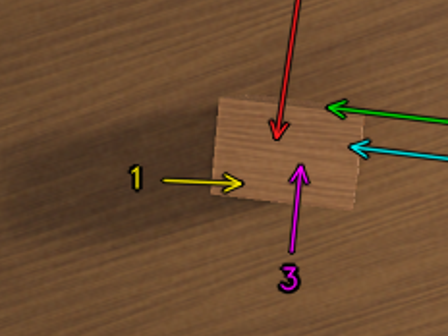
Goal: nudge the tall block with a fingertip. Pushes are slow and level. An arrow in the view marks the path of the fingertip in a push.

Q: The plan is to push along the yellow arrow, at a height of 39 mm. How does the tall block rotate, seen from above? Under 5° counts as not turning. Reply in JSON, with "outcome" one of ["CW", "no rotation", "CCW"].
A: {"outcome": "CCW"}
